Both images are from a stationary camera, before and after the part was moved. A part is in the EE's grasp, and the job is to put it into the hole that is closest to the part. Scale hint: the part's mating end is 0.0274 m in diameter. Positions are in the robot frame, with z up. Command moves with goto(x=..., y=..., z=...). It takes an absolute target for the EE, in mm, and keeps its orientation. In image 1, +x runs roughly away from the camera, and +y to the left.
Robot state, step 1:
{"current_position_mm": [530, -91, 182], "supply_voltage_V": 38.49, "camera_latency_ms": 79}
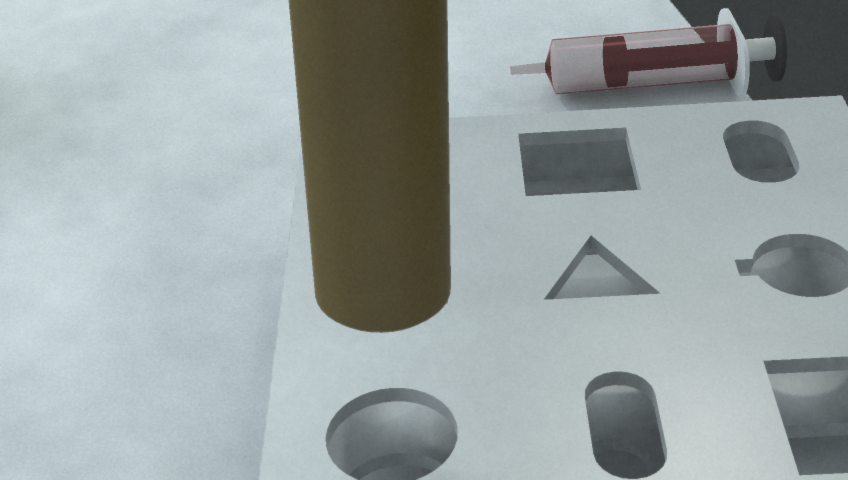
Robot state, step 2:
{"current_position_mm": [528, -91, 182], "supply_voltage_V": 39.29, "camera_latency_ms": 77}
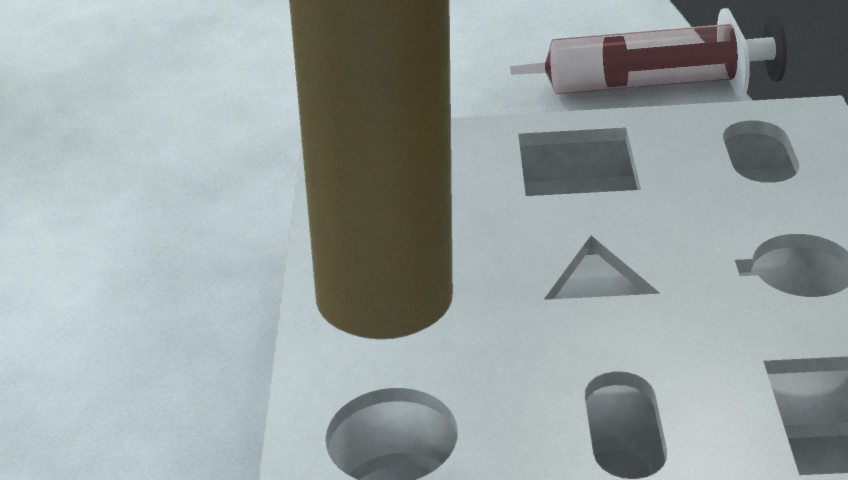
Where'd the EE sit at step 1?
[530, -91, 182]
